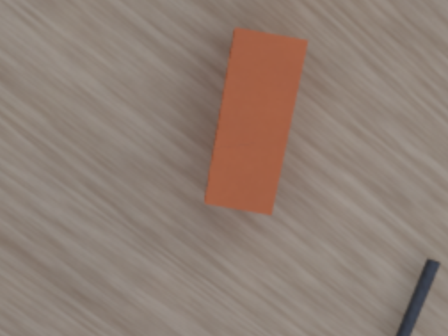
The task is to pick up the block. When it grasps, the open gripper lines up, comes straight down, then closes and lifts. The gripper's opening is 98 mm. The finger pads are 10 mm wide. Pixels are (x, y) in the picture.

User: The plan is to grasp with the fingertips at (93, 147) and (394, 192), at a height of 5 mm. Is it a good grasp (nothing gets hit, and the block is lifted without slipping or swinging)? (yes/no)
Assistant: yes
